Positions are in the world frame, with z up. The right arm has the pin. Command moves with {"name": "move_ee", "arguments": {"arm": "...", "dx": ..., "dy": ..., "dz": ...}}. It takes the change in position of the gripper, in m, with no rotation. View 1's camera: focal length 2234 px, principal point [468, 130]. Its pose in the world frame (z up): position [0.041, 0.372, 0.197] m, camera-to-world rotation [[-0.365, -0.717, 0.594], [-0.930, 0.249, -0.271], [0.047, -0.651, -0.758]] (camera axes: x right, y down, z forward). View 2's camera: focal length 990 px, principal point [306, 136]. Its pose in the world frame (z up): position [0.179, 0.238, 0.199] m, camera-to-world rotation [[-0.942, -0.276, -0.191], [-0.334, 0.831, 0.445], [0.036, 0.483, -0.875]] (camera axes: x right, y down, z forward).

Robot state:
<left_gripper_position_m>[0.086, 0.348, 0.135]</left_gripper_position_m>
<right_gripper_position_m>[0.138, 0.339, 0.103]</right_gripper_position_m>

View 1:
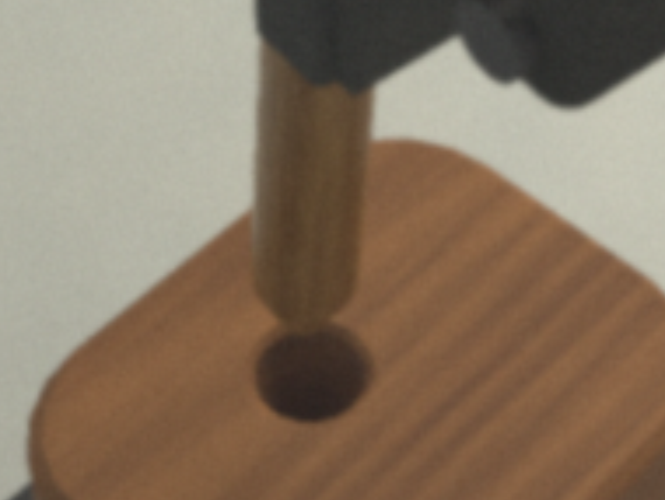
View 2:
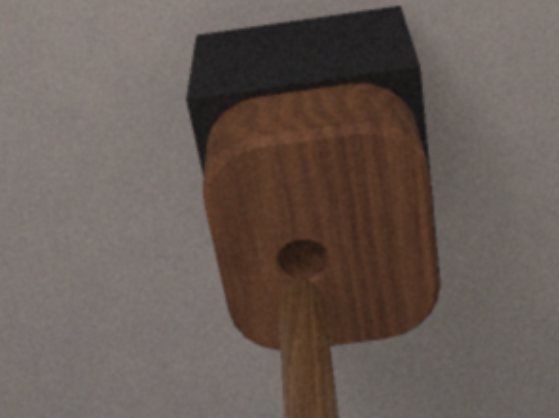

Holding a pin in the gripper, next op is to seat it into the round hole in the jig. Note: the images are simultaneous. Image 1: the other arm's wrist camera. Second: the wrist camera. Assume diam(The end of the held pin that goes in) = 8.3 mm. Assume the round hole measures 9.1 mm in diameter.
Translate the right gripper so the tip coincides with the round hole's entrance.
{"name": "move_ee", "arguments": {"arm": "right", "dx": -0.001, "dy": 0.000, "dz": -0.007}}
